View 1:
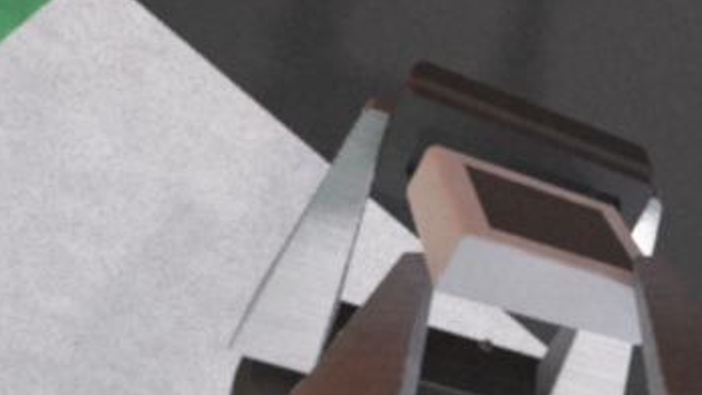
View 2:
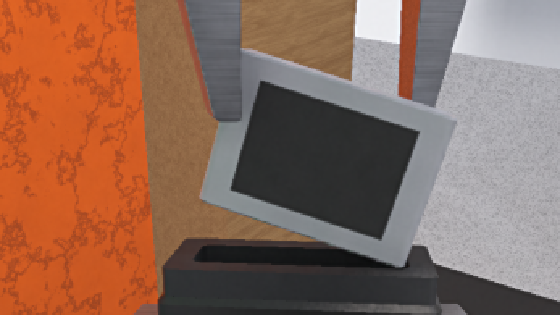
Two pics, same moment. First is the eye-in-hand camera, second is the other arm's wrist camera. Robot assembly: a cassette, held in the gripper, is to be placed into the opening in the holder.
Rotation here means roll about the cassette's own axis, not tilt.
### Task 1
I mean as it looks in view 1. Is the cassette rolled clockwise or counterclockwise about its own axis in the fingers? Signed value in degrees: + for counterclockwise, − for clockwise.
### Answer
-28

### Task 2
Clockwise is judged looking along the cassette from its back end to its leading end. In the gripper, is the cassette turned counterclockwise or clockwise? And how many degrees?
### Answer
Clockwise, 28°
